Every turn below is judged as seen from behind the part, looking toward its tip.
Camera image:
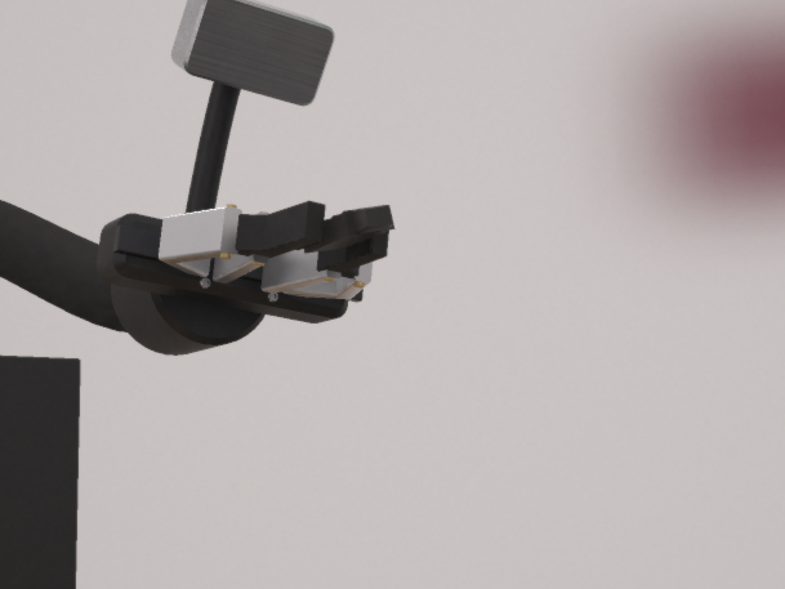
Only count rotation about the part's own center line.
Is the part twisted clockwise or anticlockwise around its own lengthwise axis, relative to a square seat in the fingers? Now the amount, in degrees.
19° clockwise
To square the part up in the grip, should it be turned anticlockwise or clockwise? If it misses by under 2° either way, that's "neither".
Anticlockwise
